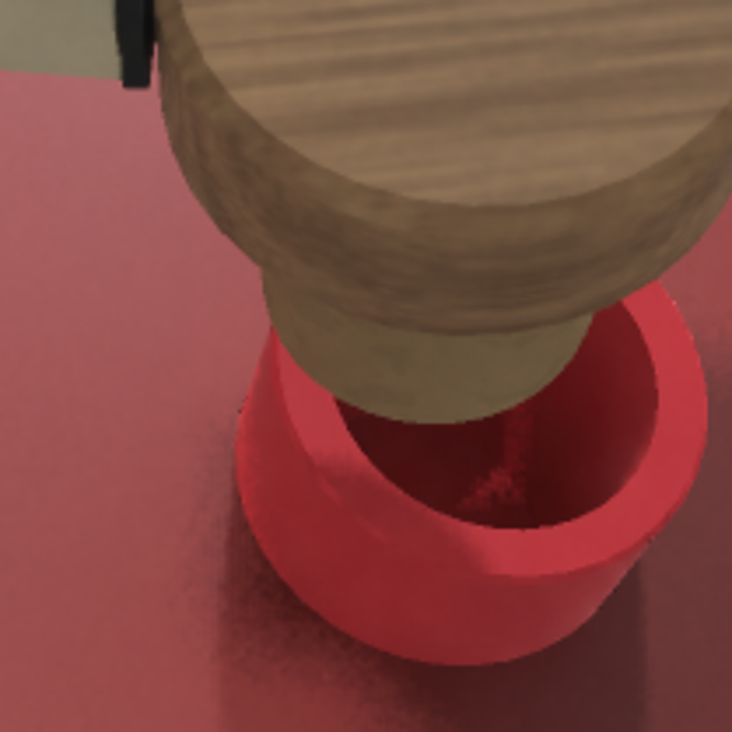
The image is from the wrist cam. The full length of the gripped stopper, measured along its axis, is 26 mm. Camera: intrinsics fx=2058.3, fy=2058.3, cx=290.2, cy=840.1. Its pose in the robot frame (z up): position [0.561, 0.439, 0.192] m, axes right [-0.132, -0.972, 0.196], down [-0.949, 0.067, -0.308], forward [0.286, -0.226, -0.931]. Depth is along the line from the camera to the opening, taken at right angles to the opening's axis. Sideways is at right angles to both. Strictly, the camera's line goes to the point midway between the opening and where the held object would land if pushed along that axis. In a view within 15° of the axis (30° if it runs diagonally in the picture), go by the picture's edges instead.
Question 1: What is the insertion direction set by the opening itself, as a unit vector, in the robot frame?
[0.00, 0.00, -1.00]
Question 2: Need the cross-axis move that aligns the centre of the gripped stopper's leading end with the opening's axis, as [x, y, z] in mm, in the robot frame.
[0.6, -7.8, 0.0]
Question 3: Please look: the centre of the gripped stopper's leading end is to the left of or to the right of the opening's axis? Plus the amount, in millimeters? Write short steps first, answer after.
Bottom at (429, 276), opening at (495, 374)
Gap along the axis ≈ 12.0 mm
Pushed straight in, it lands at (379, 384)
Its miss has a component of 98.5 px to the left
Scale that way ≈ 15.84 px/mm
Offset = 98.5 / 15.84 = 6.2 mm
Answer: 6.2 mm left
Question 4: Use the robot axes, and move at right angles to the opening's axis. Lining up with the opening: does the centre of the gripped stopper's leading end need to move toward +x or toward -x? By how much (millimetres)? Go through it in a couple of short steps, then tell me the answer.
Move to the right ≈ 6.2 mm, along [-0.54, -0.84, 0.00]
Move away from the viewer ≈ 4.7 mm, along [0.84, -0.54, 0.00]
x: 6.2 × -0.54 + 4.7 × 0.84 = 0.6 mm
Answer: 0.6 mm +x
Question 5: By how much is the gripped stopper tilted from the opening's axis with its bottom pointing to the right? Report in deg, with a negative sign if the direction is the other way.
9
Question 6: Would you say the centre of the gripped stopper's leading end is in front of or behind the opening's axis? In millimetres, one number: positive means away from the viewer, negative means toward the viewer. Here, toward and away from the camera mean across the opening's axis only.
-4.7
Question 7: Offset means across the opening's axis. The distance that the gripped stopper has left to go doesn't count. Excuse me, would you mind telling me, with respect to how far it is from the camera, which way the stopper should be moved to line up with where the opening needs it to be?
Farther from the camera
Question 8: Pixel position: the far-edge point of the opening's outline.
(557, 248)
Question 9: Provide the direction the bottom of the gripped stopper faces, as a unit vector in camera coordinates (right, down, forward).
[-0.02, 0.32, 0.95]
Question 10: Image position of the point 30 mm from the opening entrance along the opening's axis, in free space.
(668, 63)
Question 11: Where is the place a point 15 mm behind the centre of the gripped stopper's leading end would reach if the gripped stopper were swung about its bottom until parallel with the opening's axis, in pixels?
(505, 109)
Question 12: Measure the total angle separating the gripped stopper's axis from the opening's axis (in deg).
10
